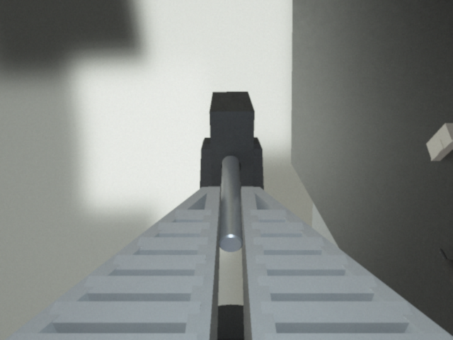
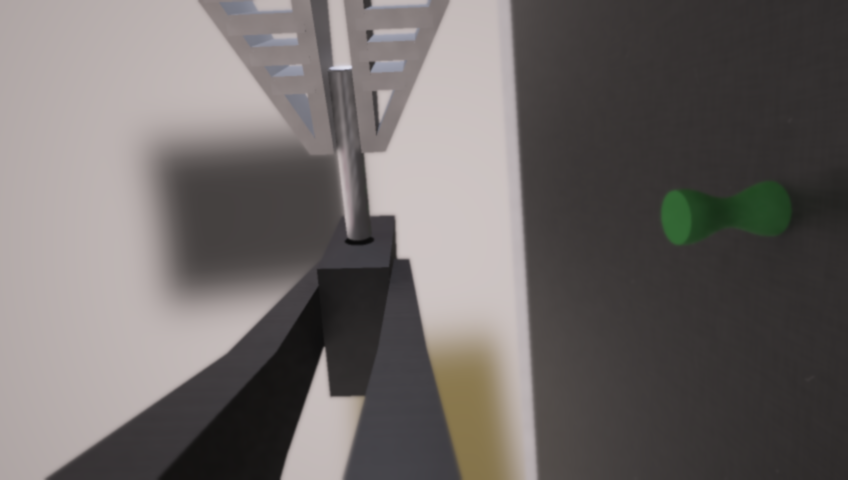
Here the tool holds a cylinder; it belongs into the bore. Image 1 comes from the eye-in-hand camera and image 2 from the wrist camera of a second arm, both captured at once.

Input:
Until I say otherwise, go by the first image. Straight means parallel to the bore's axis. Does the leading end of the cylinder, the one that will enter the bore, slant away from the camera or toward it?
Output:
toward

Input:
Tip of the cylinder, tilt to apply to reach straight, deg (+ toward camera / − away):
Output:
-7°

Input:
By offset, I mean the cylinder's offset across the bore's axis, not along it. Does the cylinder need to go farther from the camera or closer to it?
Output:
Farther from the camera, by 1.9 mm.

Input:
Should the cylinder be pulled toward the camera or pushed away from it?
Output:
pushed

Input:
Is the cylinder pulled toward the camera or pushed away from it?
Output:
pulled
